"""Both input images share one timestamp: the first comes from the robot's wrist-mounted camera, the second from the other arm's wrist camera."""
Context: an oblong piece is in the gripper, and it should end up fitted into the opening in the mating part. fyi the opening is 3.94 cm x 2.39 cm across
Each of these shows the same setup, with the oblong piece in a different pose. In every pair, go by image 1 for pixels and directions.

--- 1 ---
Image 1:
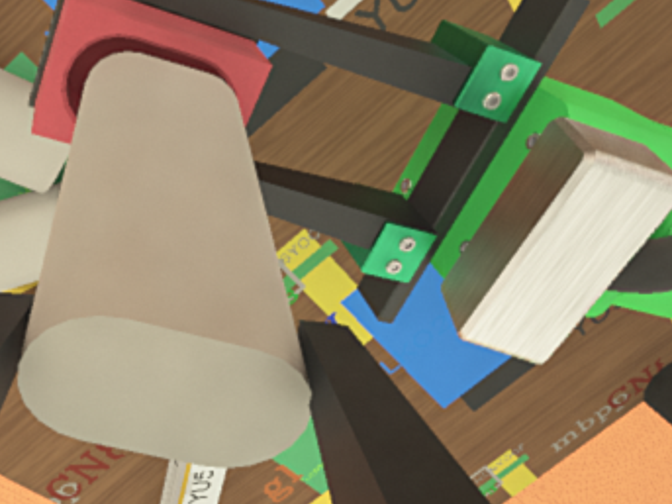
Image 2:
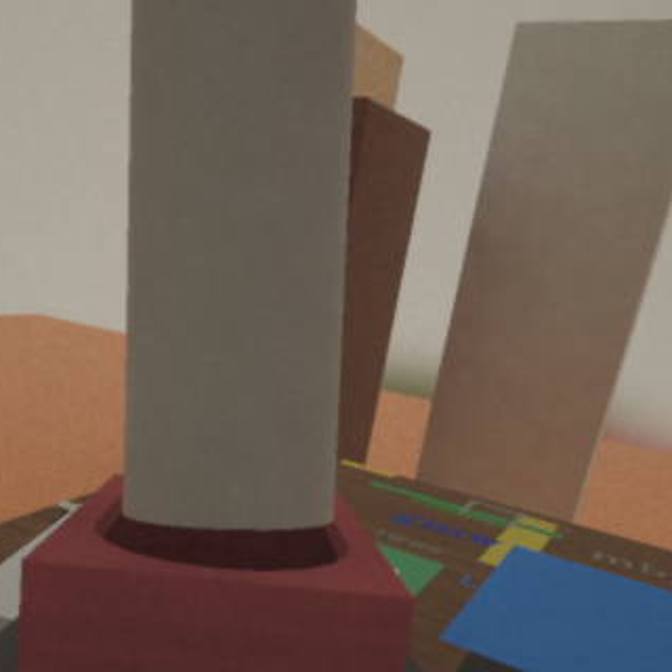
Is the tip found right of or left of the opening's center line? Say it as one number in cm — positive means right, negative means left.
0.2
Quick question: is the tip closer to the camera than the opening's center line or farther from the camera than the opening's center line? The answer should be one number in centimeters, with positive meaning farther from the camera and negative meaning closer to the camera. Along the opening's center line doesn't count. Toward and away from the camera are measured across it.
0.1
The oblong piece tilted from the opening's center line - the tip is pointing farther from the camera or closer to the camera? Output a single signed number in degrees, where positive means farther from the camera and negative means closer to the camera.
-0.3
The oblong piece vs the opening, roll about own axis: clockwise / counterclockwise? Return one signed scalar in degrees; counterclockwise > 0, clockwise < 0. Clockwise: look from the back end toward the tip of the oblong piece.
2.5
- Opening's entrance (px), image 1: [150, 99]
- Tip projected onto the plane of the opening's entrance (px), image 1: [161, 102]

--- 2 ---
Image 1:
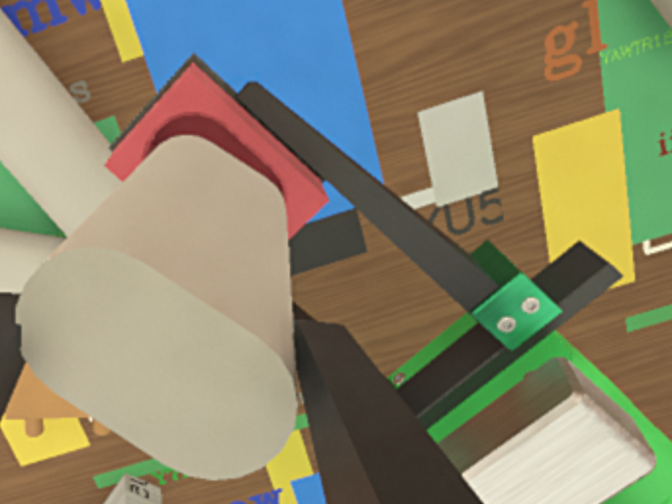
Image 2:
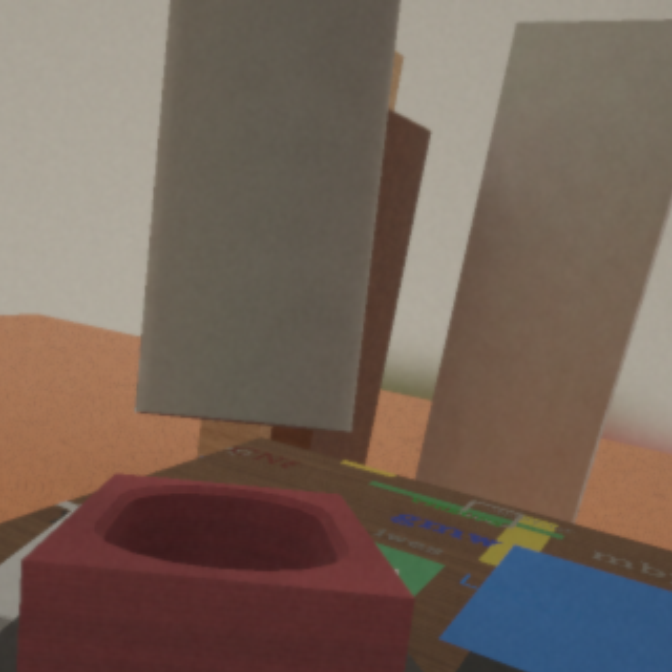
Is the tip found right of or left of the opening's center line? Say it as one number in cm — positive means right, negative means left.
0.0
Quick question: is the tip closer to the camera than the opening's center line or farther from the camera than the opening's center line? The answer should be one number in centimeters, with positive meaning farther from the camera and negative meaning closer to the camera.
0.0
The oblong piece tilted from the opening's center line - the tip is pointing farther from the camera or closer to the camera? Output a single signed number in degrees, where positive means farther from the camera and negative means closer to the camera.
3.5
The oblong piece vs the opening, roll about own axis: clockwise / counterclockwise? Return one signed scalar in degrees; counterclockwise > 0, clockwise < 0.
10.4
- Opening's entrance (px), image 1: [215, 183]
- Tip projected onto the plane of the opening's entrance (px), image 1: [215, 183]
